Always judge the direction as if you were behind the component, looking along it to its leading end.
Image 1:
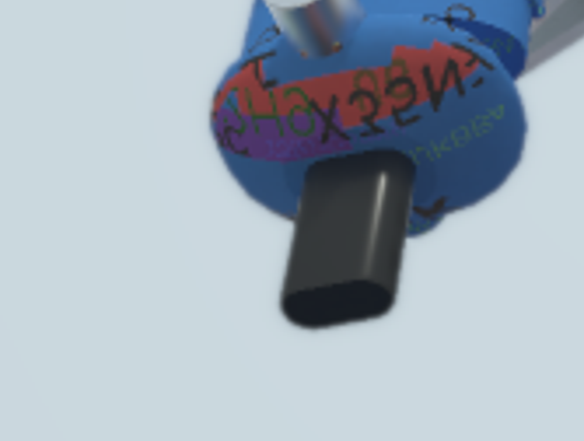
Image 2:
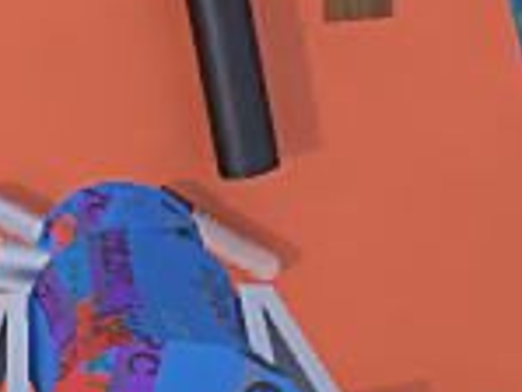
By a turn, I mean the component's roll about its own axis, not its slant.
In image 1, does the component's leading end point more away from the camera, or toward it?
toward
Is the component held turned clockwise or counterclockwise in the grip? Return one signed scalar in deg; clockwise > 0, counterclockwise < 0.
11
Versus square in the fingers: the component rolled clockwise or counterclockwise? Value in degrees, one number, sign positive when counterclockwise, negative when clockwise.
-11
